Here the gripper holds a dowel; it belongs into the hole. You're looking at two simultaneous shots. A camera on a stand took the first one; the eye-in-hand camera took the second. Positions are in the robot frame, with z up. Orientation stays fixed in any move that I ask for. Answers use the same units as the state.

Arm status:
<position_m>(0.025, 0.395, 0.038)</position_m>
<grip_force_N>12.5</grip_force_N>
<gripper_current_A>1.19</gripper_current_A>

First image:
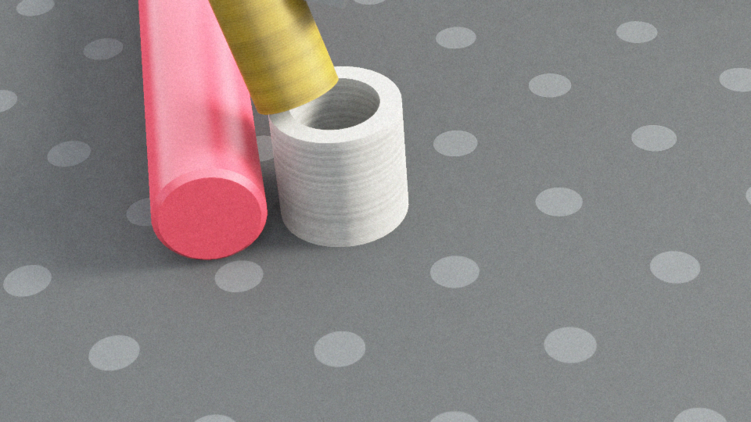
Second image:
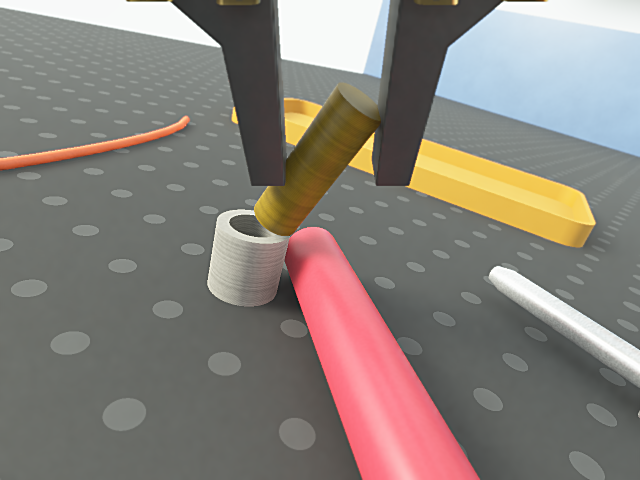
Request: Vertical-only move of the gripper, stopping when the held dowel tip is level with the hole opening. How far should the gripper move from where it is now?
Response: (0.000, 0.000, -0.003)
